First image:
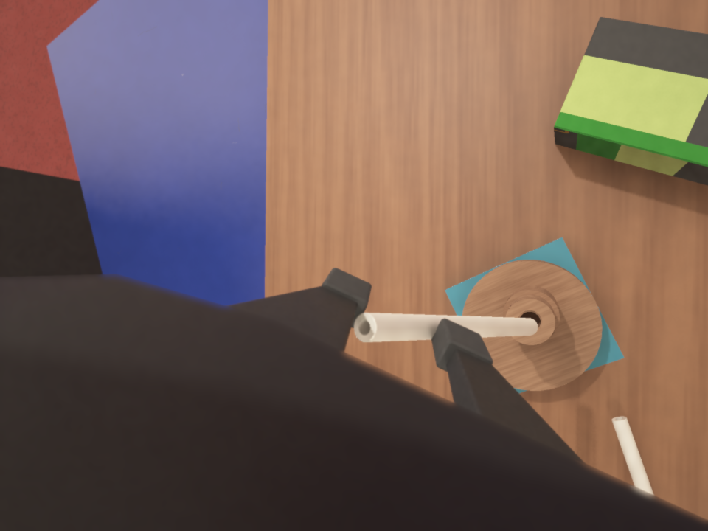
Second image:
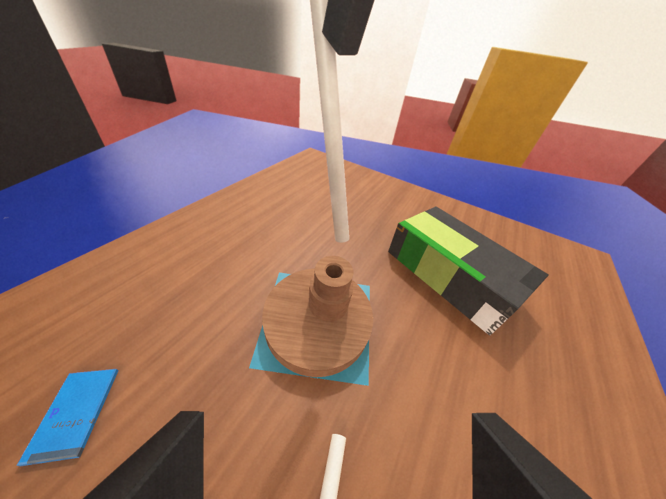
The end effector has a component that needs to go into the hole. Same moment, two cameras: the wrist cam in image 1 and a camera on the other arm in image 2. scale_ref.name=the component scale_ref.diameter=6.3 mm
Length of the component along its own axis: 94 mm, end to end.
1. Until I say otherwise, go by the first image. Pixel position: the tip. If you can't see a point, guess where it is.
x=529, y=326

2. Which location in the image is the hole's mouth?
x=529, y=322

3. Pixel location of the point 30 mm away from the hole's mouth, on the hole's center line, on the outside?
x=527, y=337

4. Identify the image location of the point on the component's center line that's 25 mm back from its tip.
x=500, y=326

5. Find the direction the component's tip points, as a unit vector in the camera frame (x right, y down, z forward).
[0.66, 0.10, 0.75]

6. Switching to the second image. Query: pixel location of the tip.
x=342, y=239

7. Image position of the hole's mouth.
x=334, y=270

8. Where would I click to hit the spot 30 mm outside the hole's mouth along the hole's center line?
x=342, y=225

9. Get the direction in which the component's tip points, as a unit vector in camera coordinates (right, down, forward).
[0.10, 0.86, 0.50]

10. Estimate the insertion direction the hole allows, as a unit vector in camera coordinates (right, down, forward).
[-0.10, 0.67, 0.74]

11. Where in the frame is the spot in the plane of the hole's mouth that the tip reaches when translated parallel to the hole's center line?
x=336, y=268

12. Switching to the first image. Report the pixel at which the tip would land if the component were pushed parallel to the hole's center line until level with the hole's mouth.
x=530, y=317

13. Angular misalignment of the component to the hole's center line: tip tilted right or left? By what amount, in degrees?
19° right

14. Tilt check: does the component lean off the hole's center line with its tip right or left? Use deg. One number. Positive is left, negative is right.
-19

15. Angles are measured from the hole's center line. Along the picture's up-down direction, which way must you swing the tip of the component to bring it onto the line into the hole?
Upward

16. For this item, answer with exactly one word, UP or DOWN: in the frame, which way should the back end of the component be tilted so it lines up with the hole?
DOWN

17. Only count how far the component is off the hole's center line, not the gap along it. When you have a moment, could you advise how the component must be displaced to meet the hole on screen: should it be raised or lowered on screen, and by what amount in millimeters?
Lowered, 2.0 mm

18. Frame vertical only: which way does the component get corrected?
Toward the bottom

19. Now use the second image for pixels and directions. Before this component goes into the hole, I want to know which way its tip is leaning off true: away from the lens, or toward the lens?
Toward the lens
